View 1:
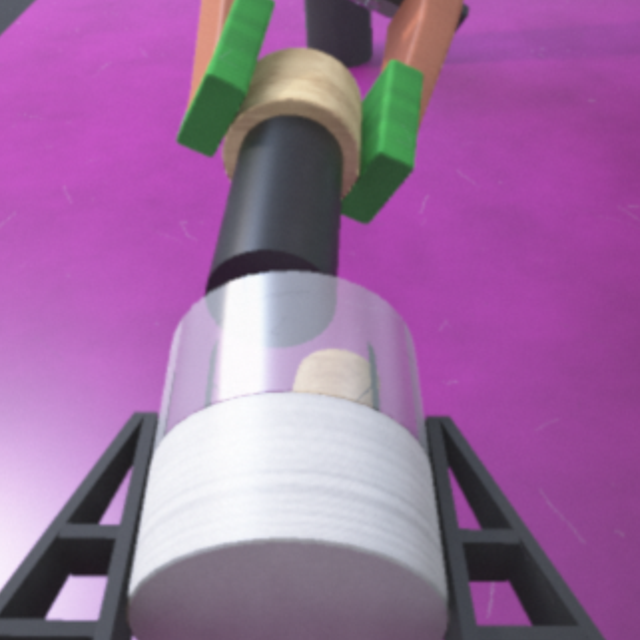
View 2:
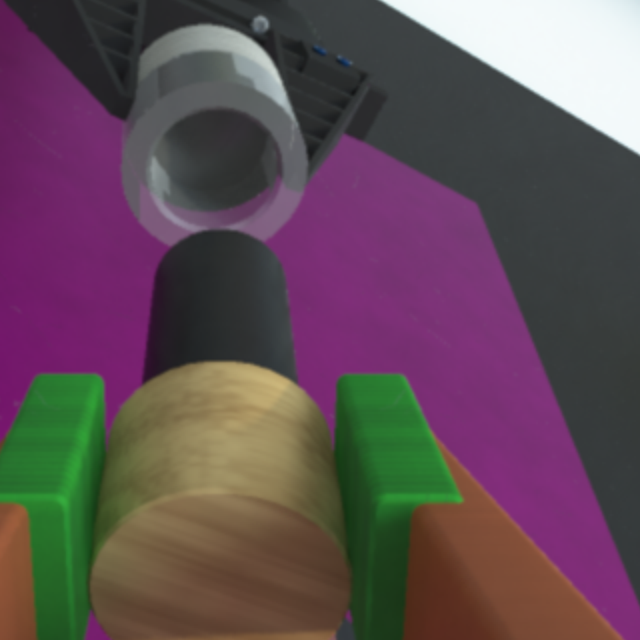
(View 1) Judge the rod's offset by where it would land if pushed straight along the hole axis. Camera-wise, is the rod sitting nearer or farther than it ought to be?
farther
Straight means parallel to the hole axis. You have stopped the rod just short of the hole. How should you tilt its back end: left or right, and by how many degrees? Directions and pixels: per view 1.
Left, 3.6°
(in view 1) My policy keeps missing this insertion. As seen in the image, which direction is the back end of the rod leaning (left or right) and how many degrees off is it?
Right, 3.6 degrees
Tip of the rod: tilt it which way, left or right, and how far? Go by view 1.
3.6° to the right
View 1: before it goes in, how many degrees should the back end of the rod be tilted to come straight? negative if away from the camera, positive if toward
+1.5°
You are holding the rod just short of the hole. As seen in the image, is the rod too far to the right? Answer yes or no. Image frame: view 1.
No
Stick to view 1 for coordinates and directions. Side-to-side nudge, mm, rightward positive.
4.5 mm
